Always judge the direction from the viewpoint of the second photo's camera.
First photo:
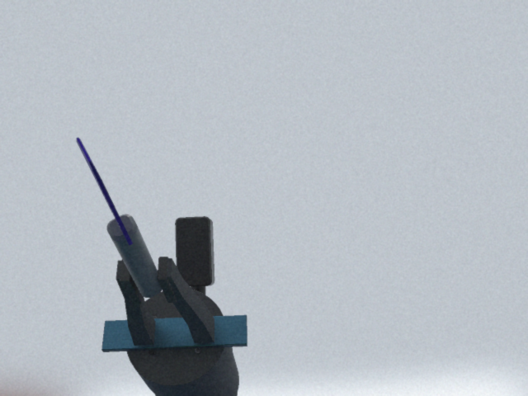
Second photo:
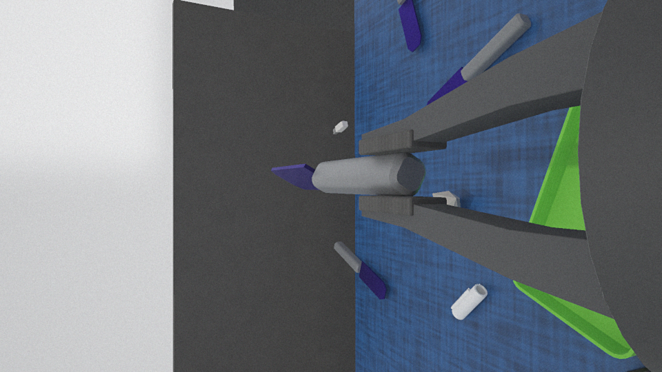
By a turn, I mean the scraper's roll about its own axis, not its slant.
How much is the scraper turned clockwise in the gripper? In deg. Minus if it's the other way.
28.5
